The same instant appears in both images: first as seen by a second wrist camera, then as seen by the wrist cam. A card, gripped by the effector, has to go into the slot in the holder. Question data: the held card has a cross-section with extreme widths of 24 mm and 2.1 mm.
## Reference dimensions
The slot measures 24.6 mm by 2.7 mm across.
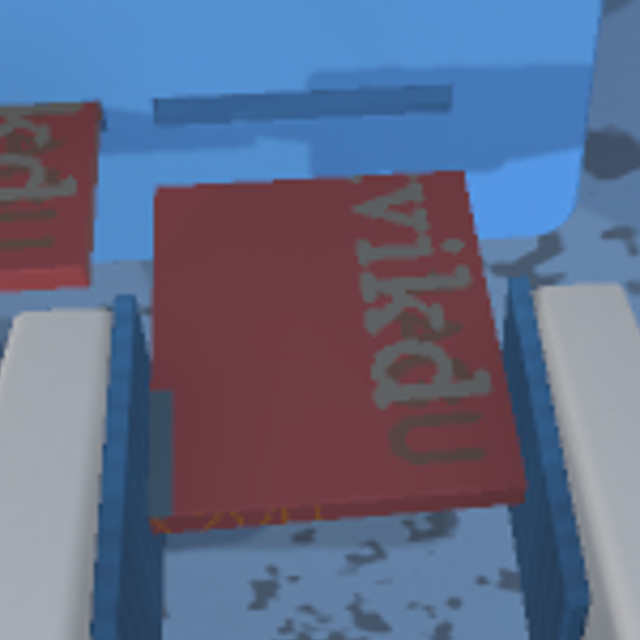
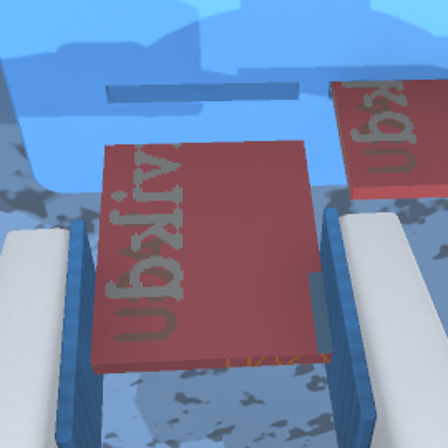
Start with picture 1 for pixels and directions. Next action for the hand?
It's lined up and straight, so guide it straight in.
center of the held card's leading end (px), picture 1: (311, 187)
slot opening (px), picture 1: (304, 107)
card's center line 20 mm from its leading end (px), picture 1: (328, 373)
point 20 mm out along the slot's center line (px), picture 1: (319, 271)
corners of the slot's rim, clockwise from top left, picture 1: (152, 100), (451, 86), (450, 113), (157, 127)
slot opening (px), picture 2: (203, 93)
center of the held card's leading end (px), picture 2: (205, 147)
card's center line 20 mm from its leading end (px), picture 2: (210, 272)
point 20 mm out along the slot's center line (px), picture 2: (207, 204)
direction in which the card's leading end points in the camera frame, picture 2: [-0.09, -0.80, 0.59]
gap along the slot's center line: 10.4 mm
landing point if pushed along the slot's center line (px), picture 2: (203, 94)
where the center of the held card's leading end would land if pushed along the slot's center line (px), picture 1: (304, 107)
